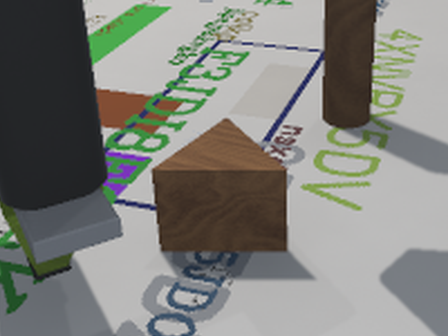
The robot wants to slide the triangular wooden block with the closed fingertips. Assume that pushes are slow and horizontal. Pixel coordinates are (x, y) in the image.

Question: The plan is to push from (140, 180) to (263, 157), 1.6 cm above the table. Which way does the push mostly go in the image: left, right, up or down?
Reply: right

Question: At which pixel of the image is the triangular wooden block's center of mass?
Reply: (223, 191)

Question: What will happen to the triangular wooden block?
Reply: It slides, and turns clockwise by about 30° (seen from above).
